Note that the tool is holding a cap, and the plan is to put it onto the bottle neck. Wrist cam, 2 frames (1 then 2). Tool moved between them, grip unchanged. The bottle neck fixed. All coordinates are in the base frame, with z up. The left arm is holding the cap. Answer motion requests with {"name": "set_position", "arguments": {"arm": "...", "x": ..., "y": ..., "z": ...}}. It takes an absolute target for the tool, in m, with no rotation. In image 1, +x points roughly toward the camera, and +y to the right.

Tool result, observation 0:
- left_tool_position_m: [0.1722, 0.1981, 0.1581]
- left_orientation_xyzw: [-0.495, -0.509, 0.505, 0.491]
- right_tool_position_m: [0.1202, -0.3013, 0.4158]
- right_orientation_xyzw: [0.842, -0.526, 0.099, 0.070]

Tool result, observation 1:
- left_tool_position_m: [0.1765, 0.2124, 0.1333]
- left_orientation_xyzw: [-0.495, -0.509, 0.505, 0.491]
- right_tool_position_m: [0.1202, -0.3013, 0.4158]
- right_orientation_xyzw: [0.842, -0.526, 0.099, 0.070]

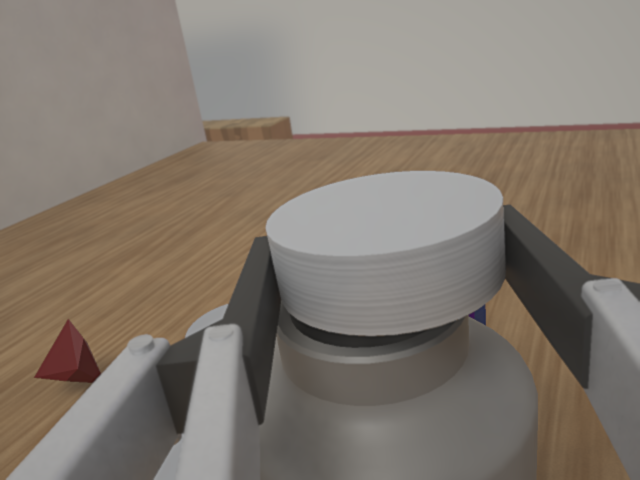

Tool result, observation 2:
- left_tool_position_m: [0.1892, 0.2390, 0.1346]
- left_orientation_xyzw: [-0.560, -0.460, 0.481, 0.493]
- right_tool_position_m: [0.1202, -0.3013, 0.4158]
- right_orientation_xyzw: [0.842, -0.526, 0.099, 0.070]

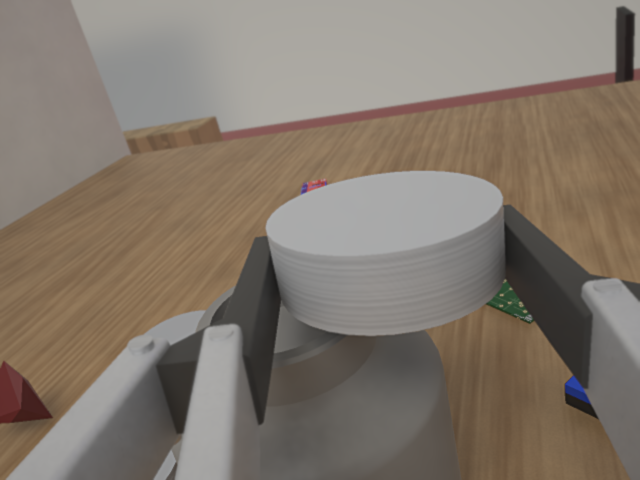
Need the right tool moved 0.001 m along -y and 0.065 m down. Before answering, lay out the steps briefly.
Now at [0.1202, -0.3013, 0.4158]
Move by [0.0000, -0.0010, -0.0650]
x: 0.1202 + 0.0000 = 0.1202
y: -0.3013 - 0.0010 = -0.3023
z: 0.4158 - 0.0650 = 0.3508
=> {"name": "set_position", "arguments": {"arm": "right", "x": 0.1202, "y": -0.3023, "z": 0.3508}}
